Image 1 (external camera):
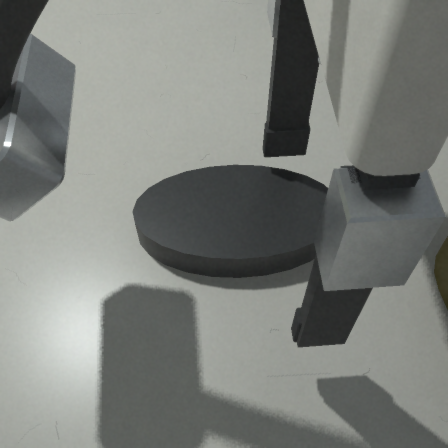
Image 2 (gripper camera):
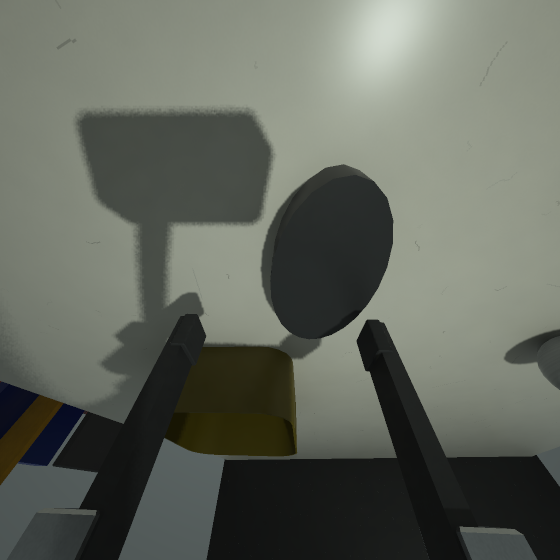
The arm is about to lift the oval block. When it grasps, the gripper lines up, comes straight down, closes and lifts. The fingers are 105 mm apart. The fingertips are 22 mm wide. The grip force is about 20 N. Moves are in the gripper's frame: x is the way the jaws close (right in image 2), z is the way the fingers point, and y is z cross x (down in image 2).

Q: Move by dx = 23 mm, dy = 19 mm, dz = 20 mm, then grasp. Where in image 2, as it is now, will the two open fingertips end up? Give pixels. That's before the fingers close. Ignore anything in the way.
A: (245, 320) and (376, 324)

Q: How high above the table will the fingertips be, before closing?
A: 13 mm

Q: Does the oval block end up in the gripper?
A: Yes.
